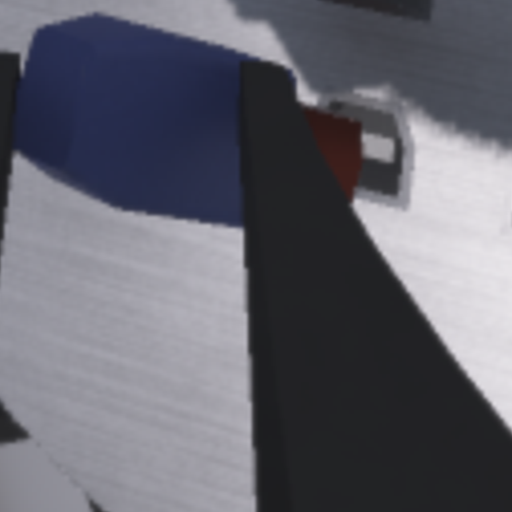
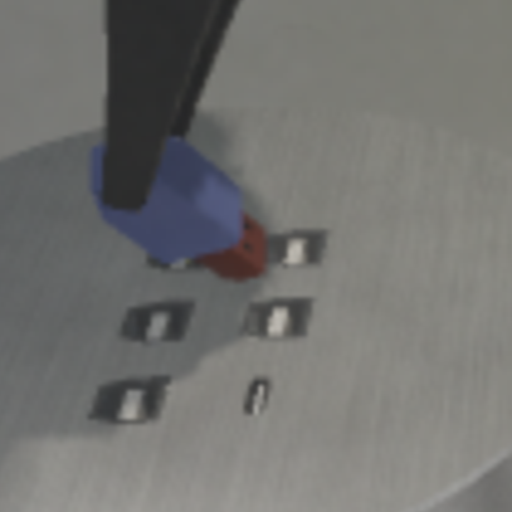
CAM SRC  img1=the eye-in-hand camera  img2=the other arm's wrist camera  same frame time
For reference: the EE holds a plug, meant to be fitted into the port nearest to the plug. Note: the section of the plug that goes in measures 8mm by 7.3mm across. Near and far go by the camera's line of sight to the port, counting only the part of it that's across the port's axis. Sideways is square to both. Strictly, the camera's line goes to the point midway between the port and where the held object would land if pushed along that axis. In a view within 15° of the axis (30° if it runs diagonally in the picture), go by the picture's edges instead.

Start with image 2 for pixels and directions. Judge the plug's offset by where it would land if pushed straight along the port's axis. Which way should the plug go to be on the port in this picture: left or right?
right

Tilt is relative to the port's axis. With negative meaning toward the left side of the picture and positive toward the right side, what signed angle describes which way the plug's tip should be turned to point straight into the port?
-25°

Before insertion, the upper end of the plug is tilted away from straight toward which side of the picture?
Left

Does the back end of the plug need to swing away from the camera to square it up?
Yes

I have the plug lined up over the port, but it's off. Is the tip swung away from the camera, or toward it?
Away from the camera.
